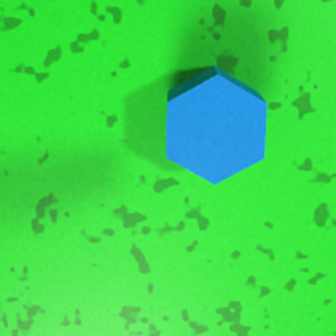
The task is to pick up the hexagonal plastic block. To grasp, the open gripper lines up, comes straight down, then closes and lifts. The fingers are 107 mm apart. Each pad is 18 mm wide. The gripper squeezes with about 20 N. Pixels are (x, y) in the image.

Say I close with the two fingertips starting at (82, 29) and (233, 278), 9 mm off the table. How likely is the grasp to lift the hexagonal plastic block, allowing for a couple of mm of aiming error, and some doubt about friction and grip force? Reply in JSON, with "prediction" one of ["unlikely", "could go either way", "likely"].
{"prediction": "unlikely"}
